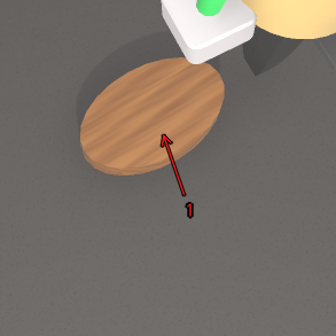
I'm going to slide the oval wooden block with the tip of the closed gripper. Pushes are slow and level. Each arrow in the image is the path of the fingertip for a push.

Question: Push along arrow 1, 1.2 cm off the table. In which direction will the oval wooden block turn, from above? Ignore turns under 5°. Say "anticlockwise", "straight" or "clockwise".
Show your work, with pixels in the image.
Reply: The push goes from (184, 194) to (163, 135).
In the image, it goes mostly up.
The center of mass is at (152, 115).
The push's line passes through the center of mass.
Pushing up, through the center of mass, slides it with almost no turn.
Answer: straight
